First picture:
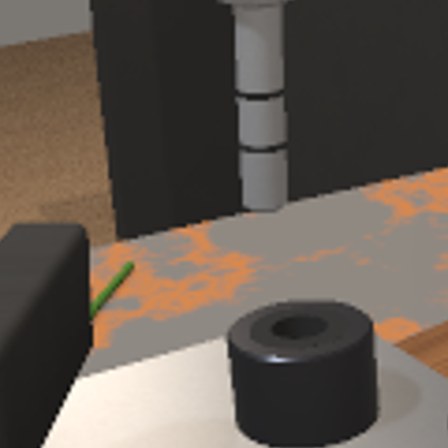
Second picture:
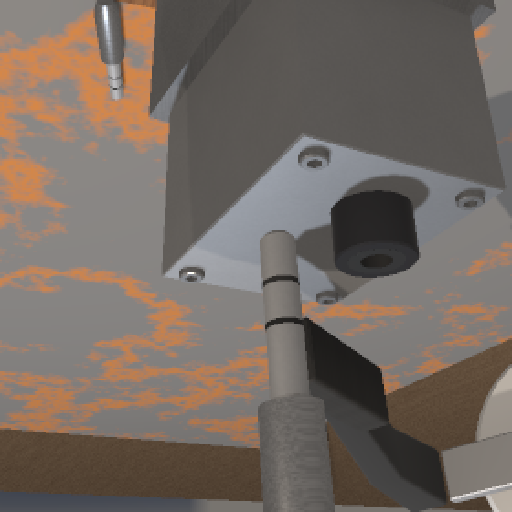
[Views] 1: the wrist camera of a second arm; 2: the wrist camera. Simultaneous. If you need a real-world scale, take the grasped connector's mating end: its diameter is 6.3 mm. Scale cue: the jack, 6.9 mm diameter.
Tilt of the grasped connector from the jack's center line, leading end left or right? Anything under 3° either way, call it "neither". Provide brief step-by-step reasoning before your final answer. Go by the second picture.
Leading end at x=277, y=235
30 mm back along its center line: x=290, y=405
If it were straight, that would be at x=282, y=406
The difference has a component of 8.2 px right
At about 6.31 px/mm, that's 8.2 / 6.31 = 1.3 mm
Its back end leans asin(1.3 / 30) = 2° that way, so its leading end points left
Answer: neither
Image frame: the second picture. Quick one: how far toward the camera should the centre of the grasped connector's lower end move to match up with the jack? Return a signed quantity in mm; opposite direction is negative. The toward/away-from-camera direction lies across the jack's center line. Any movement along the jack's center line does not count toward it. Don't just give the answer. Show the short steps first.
The second picture: leading end at x=277, y=235, jack at x=376, y=261
The first picture: leading end at x=265, y=208, jack at x=299, y=327
Let g be the gap along the axis, d the offset away from the second picture's camera, and s the offset to the right in the second picture
s ≈ -18.8 mm
In the second picture it looks -6.2 mm out along the axis: 0.91 g + 0.41 d + 0.02 s = -6.2
In the first picture it looks 17.1 mm out along the axis: 0.92 g - 0.35 d - 0.21 s = 17.1
Solving: g = 4.8 mm, d = -24.9 mm
Answer: -24.9
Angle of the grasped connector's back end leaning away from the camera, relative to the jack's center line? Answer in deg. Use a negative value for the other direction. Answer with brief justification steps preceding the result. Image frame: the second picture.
Leading end at x=277, y=235
30 mm back along its center line: x=290, y=405
If it were straight, that would be at x=282, y=406
The difference has a component of 0.0 px away from the camera
At about 1.74 px/mm, that's 0.0 / 1.74 = 0.0 mm
Its back end leans asin(0.0 / 30) = 0° that way
Answer: 0
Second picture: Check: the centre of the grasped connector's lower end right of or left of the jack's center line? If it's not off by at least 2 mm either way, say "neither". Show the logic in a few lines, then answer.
Leading end at x=277, y=235, jack at x=376, y=261
Gap along the axis ≈ 4.9 mm
Pushed straight in, it lands at x=276, y=211
Its miss has a component of 96.5 px left
Scale that way ≈ 5.14 px/mm
Offset = 96.5 / 5.14 = 18.8 mm
Answer: Left
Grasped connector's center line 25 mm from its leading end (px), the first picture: x=258, y=33
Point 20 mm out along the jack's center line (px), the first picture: x=286, y=167
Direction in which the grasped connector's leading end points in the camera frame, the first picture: [-0.01, 0.93, 0.38]
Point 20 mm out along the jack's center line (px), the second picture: x=386, y=355
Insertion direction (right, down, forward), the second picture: [-0.06, -0.84, 0.54]
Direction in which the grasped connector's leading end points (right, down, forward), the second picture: [-0.11, -0.84, 0.53]
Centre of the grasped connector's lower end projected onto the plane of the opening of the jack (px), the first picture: x=268, y=241
